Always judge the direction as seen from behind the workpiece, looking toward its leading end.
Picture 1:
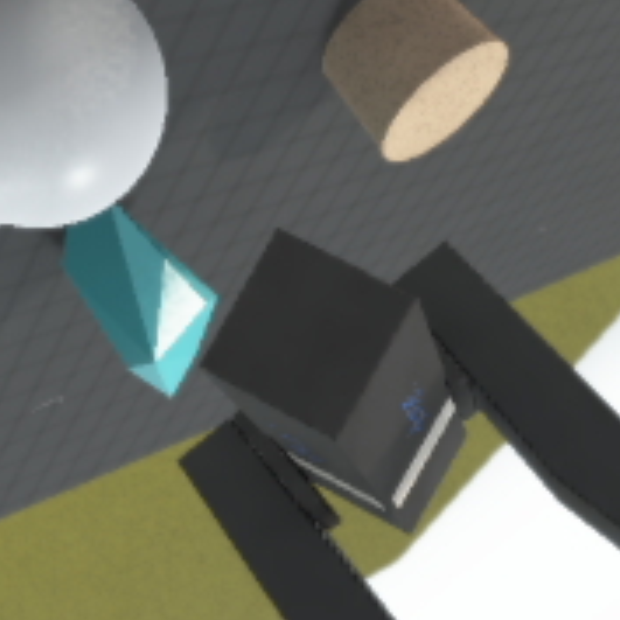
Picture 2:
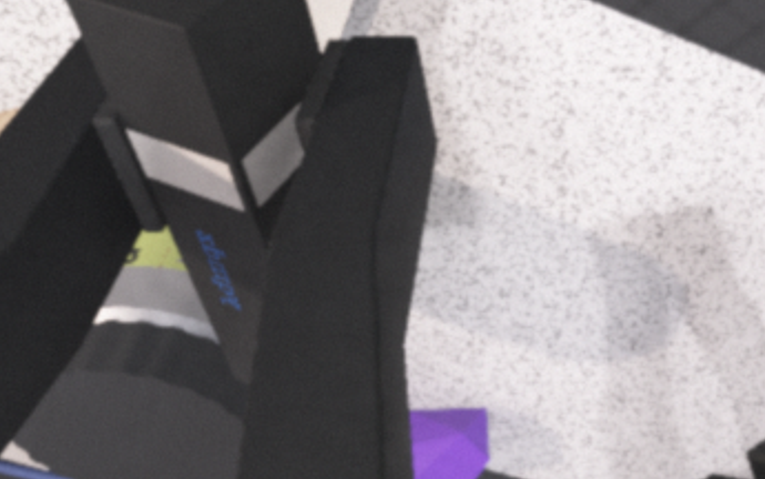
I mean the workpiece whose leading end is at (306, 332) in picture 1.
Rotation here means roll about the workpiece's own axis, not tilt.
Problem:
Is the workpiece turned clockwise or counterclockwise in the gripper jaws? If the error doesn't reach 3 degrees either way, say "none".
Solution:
Clockwise
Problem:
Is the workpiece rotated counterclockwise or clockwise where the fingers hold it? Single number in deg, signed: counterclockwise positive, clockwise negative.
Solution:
-22.0
